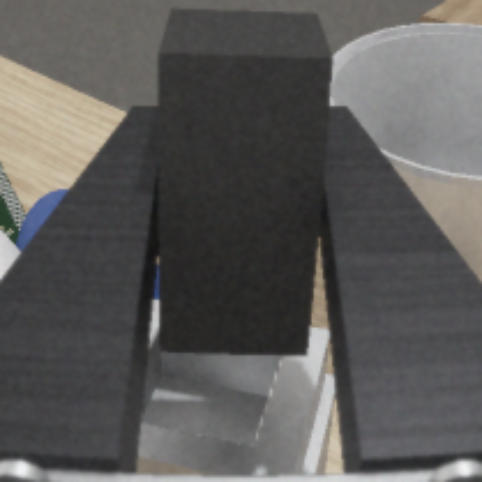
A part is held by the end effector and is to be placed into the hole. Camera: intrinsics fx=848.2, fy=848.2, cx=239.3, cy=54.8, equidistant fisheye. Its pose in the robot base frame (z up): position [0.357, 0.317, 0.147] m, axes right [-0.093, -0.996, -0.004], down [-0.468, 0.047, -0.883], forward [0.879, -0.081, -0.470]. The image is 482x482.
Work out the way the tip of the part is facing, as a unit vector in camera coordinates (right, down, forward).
[-0.04, 0.95, 0.30]
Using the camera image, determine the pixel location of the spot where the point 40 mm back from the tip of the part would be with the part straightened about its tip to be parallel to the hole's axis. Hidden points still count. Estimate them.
[238, 59]
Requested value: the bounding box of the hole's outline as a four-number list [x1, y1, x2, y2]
[115, 327, 282, 444]
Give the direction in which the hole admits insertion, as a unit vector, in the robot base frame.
[-0.08, 0.03, -1.00]
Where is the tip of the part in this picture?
[234, 312]
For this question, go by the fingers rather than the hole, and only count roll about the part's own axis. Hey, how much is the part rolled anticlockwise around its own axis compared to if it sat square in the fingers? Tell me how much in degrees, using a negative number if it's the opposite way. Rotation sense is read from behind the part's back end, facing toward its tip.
0
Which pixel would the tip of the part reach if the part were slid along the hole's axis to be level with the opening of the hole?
[233, 369]
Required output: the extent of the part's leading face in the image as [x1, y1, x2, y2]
[159, 273, 307, 355]
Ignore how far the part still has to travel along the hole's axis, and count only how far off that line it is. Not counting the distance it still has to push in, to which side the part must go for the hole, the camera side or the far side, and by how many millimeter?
To the camera side, 2.8 mm.
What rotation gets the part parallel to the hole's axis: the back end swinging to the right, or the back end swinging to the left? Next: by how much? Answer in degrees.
left, 1 degree
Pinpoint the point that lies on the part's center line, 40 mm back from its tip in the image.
[244, 48]
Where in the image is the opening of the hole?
[202, 382]
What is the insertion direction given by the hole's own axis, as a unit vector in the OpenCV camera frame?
[-0.02, 0.92, 0.40]
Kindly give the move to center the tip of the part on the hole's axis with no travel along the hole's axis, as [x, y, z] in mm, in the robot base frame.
[-2.5, 4.8, 0.3]
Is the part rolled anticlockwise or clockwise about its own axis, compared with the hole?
anticlockwise
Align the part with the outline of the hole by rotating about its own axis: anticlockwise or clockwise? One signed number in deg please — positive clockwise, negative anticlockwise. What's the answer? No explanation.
14
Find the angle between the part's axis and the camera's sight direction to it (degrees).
55 degrees
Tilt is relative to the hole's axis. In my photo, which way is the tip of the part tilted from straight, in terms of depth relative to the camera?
Toward the camera
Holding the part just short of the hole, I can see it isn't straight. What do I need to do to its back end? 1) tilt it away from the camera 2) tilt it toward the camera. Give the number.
2
